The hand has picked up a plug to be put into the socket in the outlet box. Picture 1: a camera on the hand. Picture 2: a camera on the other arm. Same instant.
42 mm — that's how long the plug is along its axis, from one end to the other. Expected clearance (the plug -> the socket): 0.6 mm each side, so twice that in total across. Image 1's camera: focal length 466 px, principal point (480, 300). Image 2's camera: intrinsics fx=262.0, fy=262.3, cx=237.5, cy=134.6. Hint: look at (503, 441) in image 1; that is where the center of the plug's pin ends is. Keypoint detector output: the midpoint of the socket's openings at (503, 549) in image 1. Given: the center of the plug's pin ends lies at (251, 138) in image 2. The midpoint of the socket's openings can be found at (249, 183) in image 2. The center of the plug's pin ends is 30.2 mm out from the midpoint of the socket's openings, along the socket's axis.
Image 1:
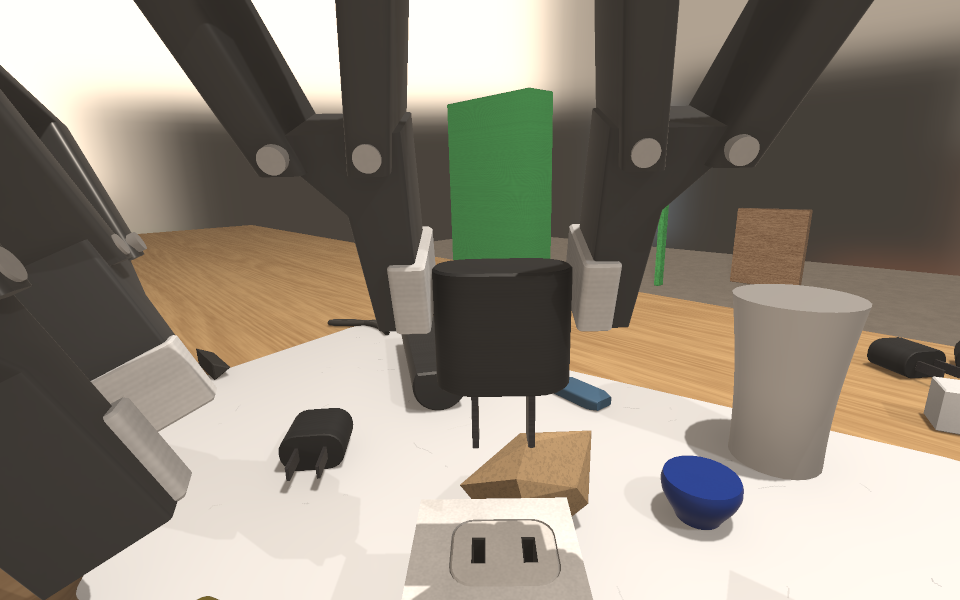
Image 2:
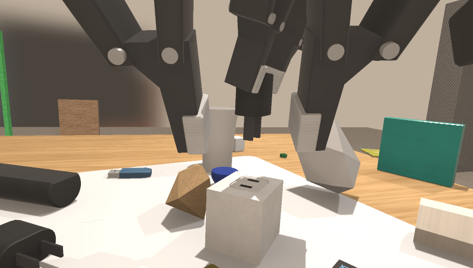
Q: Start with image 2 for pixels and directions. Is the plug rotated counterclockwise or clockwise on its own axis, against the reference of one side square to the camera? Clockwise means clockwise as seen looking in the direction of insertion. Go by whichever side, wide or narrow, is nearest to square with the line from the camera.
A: clockwise

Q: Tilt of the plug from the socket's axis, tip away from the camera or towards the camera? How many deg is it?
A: 0°

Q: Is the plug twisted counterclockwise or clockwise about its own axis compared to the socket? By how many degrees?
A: 0°

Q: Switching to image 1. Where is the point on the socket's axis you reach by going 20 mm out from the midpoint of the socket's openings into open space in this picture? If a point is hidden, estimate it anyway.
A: (503, 480)

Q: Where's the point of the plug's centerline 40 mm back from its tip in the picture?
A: (501, 274)

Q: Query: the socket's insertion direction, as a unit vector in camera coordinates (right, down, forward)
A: [0.02, 0.97, 0.25]

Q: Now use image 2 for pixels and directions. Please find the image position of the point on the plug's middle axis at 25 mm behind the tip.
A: (254, 100)

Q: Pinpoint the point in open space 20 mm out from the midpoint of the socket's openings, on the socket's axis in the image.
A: (251, 154)

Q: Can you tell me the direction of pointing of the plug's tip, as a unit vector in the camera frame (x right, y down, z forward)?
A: [-0.05, 0.98, 0.17]

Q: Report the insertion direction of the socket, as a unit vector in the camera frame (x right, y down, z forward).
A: [-0.05, 0.98, 0.17]

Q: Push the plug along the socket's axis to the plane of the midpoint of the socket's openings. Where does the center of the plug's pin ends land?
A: (249, 183)

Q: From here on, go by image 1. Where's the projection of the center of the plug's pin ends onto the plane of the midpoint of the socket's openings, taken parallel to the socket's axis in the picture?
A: (504, 548)
